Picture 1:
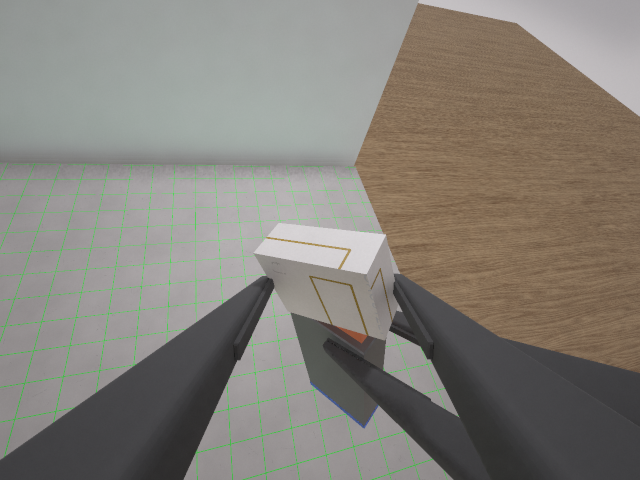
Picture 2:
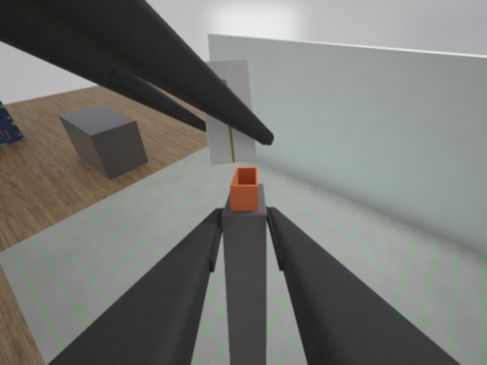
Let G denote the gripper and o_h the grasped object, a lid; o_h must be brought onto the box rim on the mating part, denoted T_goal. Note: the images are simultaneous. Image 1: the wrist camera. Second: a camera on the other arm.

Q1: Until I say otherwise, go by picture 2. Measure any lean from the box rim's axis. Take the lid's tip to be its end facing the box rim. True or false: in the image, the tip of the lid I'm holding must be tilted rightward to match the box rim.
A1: False

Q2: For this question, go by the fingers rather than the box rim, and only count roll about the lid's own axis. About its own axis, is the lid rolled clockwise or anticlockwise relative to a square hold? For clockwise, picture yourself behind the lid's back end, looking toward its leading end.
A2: Clockwise

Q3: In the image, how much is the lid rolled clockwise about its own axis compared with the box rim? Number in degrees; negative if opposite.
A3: -12

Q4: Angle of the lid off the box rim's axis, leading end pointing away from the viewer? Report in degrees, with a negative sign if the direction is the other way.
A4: -10

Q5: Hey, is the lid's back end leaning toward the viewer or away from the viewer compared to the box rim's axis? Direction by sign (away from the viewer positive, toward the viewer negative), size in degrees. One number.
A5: 10

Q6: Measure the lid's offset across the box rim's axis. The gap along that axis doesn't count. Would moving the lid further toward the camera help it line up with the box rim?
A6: No

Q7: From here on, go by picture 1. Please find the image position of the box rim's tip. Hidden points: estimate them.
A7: (333, 297)

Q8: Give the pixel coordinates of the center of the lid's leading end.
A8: (340, 307)

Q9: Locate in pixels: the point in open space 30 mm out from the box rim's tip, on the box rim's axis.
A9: (327, 244)

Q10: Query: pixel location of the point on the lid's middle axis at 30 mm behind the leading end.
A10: (317, 248)

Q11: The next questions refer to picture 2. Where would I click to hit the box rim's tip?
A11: (245, 175)

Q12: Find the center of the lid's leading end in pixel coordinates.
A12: (229, 162)

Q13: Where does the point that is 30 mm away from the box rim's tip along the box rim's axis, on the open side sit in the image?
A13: (244, 105)

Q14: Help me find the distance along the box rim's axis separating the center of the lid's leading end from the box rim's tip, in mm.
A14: 8 mm

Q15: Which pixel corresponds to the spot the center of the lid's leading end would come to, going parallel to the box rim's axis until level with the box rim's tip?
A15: (230, 180)

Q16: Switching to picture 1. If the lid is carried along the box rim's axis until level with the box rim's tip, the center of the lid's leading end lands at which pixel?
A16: (341, 319)
